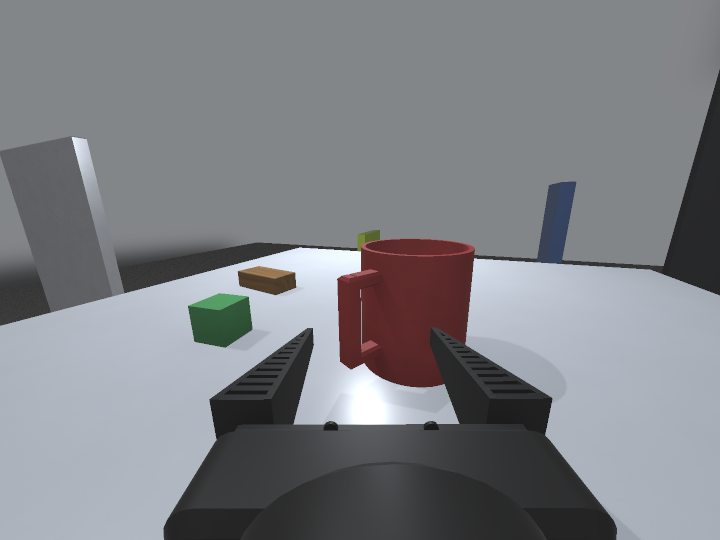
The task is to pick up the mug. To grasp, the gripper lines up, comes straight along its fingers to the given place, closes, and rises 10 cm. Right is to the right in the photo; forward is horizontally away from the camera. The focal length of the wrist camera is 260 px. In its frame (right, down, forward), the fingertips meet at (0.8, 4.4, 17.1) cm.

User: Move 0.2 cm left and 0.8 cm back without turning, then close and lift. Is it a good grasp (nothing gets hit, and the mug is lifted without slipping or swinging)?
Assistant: No.

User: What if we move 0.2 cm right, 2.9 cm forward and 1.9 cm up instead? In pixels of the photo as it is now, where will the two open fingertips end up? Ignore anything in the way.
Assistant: (321, 294) and (424, 293)

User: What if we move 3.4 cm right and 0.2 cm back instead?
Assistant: (365, 337) and (484, 337)

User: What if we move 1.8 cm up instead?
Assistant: (311, 311) and (431, 310)
